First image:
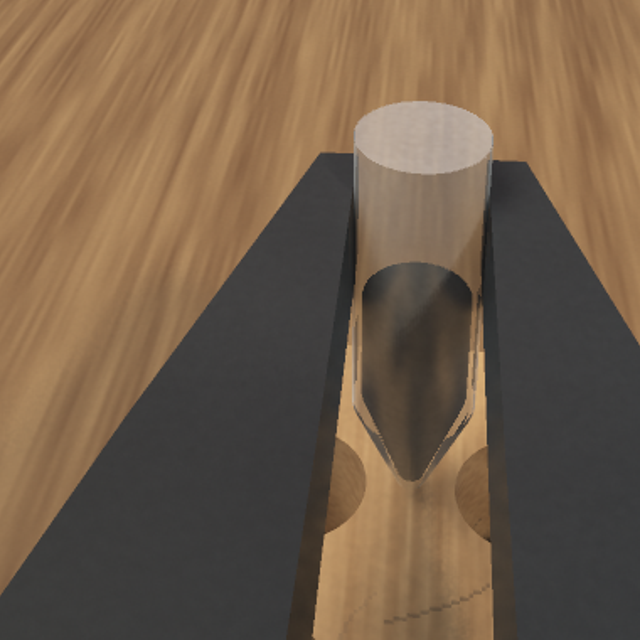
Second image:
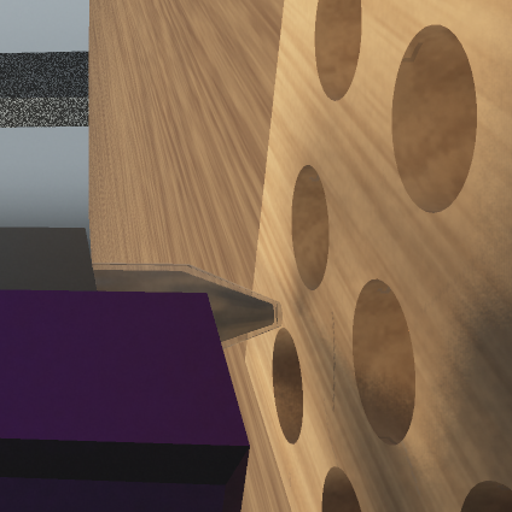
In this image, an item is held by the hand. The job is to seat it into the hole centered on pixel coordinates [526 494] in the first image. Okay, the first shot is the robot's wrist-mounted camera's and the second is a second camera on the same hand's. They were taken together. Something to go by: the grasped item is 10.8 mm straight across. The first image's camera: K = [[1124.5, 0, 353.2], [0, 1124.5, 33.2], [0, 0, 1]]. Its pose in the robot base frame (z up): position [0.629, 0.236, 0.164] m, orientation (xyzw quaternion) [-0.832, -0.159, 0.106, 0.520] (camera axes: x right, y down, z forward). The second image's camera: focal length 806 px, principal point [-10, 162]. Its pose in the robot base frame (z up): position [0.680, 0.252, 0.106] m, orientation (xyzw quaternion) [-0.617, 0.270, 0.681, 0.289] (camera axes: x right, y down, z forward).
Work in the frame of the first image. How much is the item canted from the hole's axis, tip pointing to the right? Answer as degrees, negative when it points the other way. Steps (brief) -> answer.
Tip at [410, 477]
30 mm back along its center line: [420, 204]
If it were straight, that would be at [414, 204]
The difference has a component of 5.9 px to the right
At about 12.53 px/mm, that's 5.9 / 12.53 = 0.5 mm
Its rear end leans asin(0.5 / 30) = 1° that way, so its tip points to the left
Final answer: -1

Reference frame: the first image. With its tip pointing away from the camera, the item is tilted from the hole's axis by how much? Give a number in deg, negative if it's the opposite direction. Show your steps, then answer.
If it were straight, the item would be seen about 43° from end-on
It's seen about 43° from end-on
Its rear end leans 43 - 43 = 0°
Final answer: 0

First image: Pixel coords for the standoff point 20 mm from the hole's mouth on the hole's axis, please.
[539, 323]

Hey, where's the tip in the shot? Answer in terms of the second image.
[279, 314]

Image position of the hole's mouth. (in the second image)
[308, 227]

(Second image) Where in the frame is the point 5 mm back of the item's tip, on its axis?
[232, 313]

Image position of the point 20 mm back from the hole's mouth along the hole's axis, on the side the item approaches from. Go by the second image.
[116, 227]

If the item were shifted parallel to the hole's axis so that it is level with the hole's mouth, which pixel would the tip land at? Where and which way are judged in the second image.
[299, 314]

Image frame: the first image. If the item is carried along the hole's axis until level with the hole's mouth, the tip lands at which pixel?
[410, 494]
